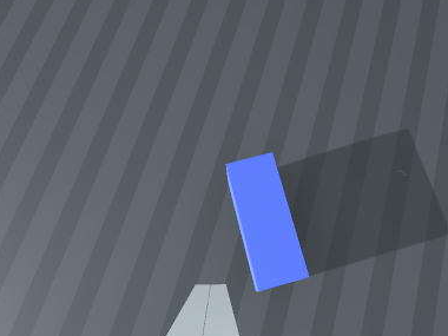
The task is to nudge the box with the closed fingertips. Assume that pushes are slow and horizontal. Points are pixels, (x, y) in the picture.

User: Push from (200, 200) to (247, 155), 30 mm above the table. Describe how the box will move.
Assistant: It slides, and turns clockwise by about 25° (seen from above).
